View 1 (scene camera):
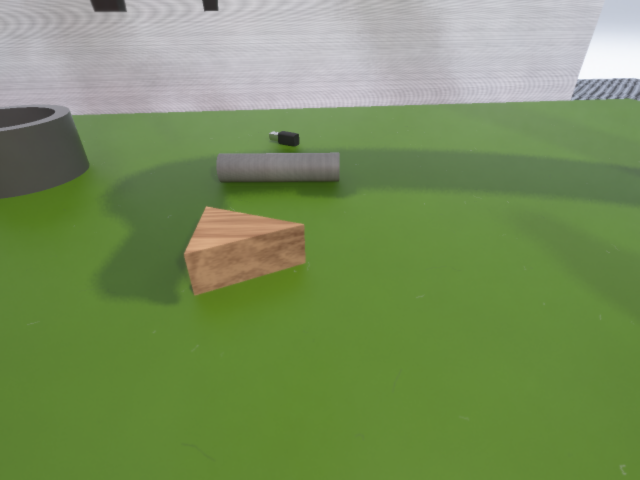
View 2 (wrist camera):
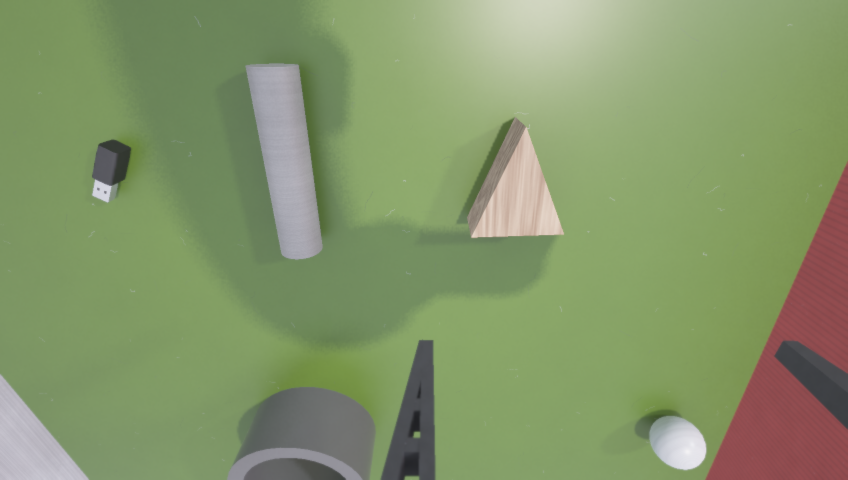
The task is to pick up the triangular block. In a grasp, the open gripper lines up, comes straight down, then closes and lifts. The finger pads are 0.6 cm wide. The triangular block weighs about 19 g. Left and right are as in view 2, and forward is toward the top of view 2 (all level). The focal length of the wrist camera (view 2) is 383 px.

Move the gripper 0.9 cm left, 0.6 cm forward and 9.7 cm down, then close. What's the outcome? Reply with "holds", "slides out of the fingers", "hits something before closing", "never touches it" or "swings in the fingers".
holds

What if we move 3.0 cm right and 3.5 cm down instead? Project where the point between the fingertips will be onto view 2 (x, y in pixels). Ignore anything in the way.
[650, 280]

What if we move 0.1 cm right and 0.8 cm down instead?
[597, 328]

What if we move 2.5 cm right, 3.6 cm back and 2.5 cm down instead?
[622, 371]

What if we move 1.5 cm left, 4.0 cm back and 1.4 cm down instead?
[523, 402]

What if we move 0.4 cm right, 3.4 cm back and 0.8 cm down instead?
[584, 405]

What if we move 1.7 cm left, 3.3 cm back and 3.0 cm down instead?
[511, 354]
